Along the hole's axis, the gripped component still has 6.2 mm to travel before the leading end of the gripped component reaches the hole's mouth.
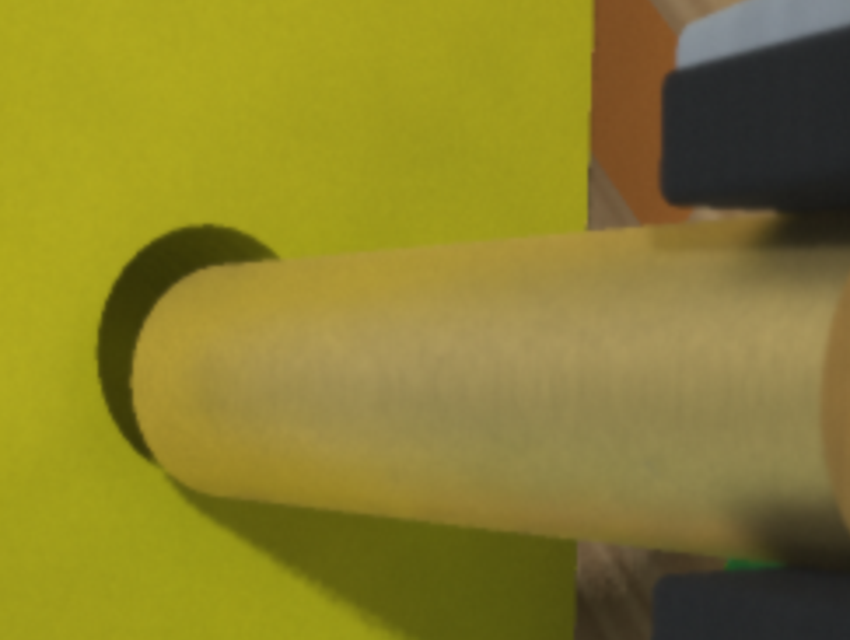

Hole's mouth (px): (210, 354)
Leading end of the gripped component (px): (232, 381)
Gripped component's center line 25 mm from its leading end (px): (400, 384)
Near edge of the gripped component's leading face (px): (131, 381)
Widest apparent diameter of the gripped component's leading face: 231 px
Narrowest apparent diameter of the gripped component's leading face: 191 px
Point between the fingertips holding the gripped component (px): (797, 391)
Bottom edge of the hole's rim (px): (210, 481)
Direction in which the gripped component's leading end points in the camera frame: [-0.56, -0.09, 0.83]
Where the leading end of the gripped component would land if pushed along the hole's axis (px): (198, 381)
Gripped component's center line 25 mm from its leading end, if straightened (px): (393, 384)
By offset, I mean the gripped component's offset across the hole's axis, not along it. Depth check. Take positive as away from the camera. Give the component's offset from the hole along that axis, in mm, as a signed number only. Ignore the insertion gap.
-1.4
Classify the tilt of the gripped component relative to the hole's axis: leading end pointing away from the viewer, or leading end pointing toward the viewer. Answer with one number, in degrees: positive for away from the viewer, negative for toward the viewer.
-2
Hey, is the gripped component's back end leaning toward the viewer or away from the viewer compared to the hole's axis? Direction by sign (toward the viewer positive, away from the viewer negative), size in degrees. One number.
-2
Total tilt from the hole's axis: 2°
